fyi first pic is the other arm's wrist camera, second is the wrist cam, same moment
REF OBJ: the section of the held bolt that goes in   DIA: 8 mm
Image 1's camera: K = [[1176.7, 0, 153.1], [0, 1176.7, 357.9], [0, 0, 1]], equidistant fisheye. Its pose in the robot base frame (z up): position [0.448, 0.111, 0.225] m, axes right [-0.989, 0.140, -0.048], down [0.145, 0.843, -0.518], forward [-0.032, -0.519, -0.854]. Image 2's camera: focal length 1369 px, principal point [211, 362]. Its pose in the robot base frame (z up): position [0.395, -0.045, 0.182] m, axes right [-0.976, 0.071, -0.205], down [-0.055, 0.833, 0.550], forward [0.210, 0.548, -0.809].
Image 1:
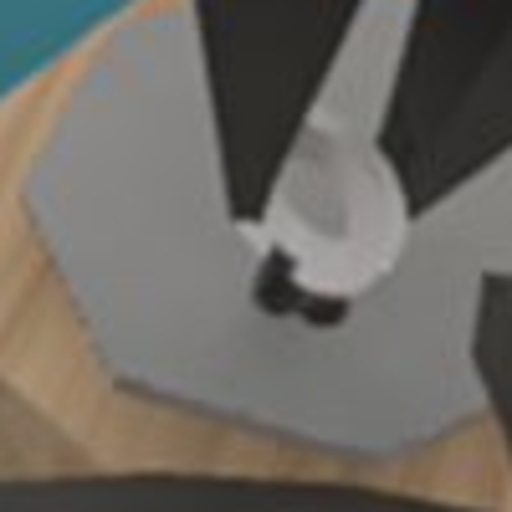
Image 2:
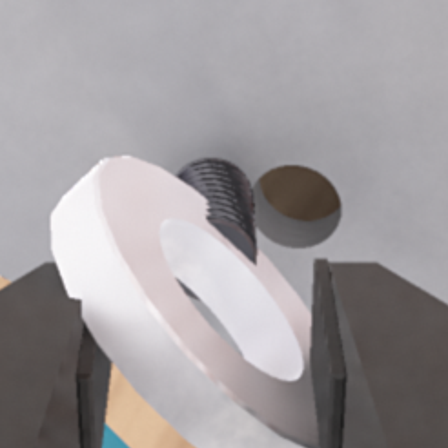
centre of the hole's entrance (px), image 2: [295, 207]
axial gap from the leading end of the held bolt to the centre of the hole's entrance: 1.5 mm
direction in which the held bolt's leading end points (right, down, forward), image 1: [-0.15, 0.57, 0.81]

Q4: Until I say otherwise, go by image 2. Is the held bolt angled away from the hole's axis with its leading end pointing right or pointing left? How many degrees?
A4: left, 10°

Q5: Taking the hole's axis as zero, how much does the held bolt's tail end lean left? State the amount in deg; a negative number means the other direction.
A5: -10
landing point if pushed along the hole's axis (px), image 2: [214, 188]
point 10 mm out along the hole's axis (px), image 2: [276, 260]
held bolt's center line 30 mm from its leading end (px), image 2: [210, 364]
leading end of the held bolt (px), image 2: [210, 195]
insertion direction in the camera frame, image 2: [0.20, -0.55, 0.81]
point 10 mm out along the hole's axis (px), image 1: [327, 269]
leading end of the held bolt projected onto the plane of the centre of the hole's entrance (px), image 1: [274, 303]

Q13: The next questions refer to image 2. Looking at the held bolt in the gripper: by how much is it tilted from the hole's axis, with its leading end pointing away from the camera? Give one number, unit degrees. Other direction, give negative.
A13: +7

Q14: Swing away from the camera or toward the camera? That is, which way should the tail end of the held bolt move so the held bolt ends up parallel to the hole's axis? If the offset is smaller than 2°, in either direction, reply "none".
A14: away
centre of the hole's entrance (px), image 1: [323, 305]
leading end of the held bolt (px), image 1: [275, 298]

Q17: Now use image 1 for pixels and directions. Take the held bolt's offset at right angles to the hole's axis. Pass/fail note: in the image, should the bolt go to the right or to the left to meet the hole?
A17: To the right
